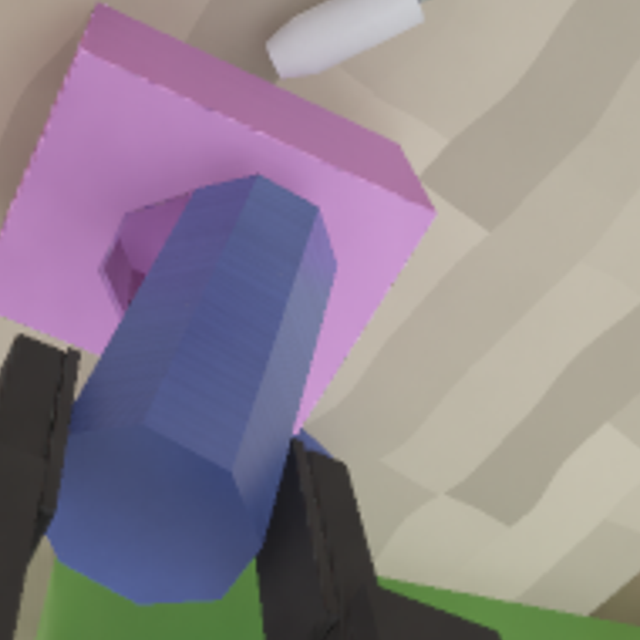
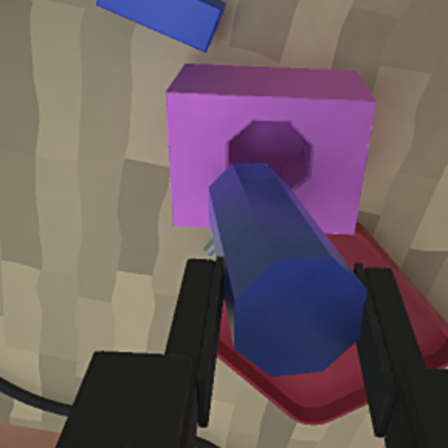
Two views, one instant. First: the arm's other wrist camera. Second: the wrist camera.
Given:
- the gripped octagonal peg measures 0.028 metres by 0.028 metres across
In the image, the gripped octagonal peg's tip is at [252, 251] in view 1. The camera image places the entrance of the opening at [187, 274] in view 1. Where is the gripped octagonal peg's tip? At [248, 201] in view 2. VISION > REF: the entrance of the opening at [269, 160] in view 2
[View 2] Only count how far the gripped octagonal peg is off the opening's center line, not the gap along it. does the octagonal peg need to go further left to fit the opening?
no
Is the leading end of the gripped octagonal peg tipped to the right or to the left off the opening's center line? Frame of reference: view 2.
Left
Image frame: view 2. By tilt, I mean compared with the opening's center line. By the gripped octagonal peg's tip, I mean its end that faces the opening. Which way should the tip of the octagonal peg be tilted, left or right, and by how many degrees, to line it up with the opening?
Right, 11 degrees
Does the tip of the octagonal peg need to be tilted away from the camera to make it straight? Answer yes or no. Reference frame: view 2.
no
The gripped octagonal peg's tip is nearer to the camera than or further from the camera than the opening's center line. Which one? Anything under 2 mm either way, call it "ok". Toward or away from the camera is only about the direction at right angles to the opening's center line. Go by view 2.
Further
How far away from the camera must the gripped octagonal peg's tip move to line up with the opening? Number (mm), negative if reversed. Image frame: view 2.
-12.5
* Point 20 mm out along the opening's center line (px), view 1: [187, 326]
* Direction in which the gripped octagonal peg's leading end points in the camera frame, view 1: [0.26, -0.52, 0.81]
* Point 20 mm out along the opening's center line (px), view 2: [269, 188]
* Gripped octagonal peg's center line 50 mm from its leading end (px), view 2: [280, 273]
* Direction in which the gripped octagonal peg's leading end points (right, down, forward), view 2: [-0.16, -0.29, 0.94]
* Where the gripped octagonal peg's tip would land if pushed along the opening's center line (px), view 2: [249, 190]
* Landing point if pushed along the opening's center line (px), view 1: [249, 233]
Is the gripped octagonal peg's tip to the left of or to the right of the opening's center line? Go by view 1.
Right
